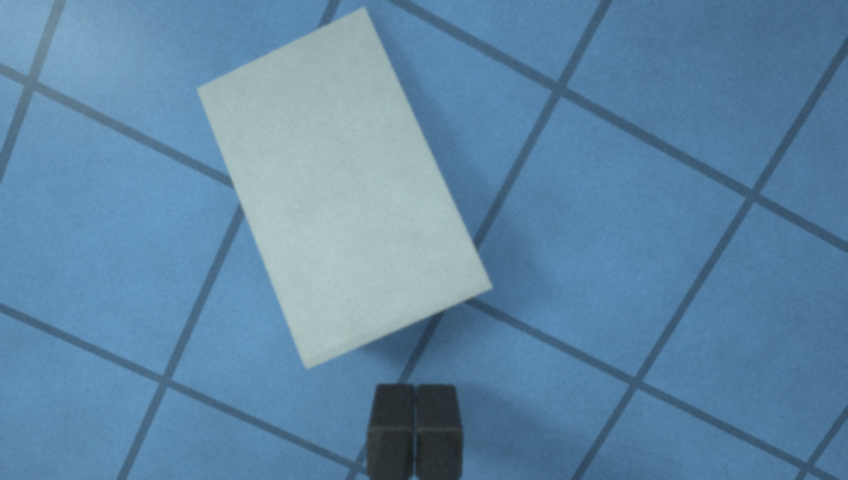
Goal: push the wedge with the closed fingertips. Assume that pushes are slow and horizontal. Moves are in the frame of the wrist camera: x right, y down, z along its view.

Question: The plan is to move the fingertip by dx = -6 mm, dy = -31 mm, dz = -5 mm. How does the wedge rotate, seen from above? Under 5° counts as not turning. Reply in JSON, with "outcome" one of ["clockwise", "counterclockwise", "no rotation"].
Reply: {"outcome": "no rotation"}

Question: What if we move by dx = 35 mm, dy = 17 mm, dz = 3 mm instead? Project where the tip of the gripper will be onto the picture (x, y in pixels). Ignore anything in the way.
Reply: (552, 466)

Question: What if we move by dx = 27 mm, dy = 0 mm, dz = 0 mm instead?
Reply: (524, 405)
